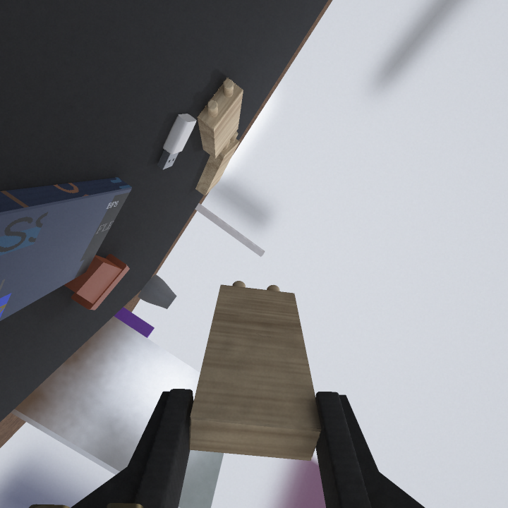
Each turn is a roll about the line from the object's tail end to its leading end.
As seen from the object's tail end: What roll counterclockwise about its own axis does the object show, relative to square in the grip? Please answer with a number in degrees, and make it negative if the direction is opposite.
-7

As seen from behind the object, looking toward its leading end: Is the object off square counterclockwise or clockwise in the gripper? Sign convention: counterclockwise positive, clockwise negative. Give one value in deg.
-7
